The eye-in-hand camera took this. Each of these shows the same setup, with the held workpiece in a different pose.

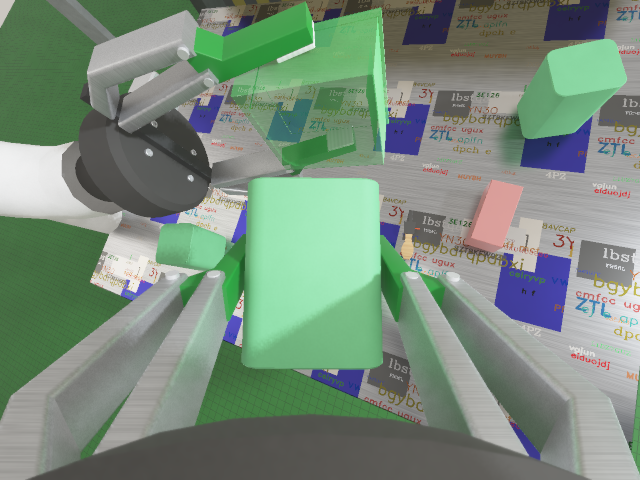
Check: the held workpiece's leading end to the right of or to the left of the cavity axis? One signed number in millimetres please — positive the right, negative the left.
2.2
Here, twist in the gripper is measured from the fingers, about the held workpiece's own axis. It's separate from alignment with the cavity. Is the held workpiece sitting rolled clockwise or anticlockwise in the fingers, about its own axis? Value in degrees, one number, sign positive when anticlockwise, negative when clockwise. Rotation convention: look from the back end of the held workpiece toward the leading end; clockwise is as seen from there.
0
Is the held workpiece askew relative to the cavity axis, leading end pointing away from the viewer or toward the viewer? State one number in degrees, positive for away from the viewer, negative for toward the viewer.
-8
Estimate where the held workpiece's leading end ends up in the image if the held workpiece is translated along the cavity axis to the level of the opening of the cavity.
(321, 138)

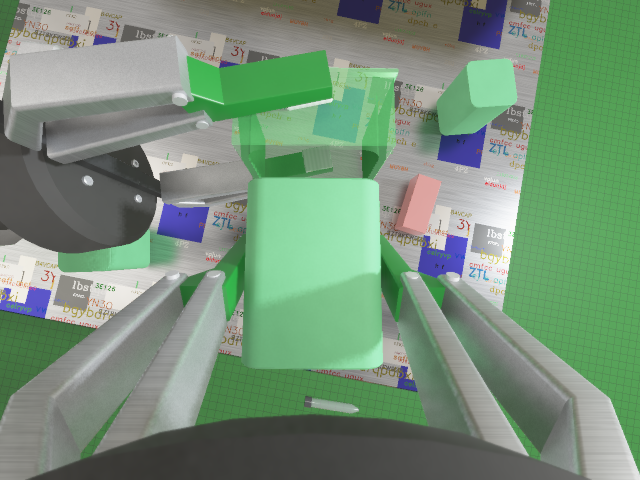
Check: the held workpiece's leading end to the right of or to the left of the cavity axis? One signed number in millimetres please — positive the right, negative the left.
0.0
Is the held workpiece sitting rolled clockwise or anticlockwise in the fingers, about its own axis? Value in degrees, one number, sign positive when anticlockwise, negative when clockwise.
0
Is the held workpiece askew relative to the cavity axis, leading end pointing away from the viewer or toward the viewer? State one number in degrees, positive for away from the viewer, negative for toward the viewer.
0
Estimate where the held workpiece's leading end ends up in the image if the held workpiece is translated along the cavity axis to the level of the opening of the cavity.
(313, 174)
